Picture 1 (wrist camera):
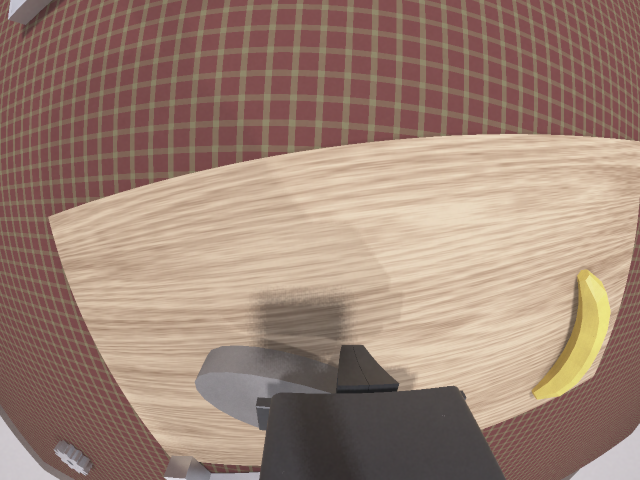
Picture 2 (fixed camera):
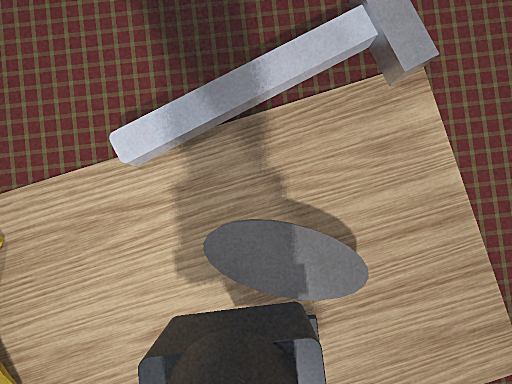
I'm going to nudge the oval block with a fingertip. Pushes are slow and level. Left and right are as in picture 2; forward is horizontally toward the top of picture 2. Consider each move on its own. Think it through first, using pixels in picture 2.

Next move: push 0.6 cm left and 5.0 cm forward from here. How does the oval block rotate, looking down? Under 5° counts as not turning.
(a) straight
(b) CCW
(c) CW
Center of mass: (284, 257)
Path: (243, 310) to (235, 241)
Looking along the push, its line passes 3.4 cm left of the center of mass.
Pushing on the left turns it clockwise.
Answer: c

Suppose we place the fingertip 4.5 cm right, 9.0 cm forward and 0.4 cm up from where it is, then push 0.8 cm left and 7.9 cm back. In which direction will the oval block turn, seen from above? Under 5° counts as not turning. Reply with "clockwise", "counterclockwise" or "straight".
Center of mass: (284, 257)
Path: (304, 186) to (294, 296)
Looking along the push, its line passes 1.0 cm left of the center of mass.
Pushing on the left turns it clockwise.
Answer: clockwise

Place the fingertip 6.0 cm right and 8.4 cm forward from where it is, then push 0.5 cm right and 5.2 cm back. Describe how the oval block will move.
Center of mass: (284, 257)
Path: (323, 195) to (331, 265)
Looking along the push, its line passes 3.5 cm left of the center of mass.
Pushing on the left turns it clockwise.
Answer: It slides, and turns clockwise by about 30° (seen from above).

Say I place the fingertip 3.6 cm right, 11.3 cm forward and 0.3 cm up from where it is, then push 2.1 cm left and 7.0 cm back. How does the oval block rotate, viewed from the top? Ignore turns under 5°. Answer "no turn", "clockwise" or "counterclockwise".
Center of mass: (284, 257)
Path: (291, 155) to (262, 251)
Looking along the push, its line passes 1.5 cm right of the center of mass.
Pushing on the right turns it counterclockwise.
Answer: counterclockwise

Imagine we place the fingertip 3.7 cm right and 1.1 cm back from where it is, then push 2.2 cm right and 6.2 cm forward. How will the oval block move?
Center of mass: (284, 257)
Path: (294, 325) to (323, 239)
Looking along the push, its line passes 2.4 cm right of the center of mass.
Pushing on the right turns it counterclockwise.
Answer: It slides, and turns counterclockwise by about 45° (seen from above).
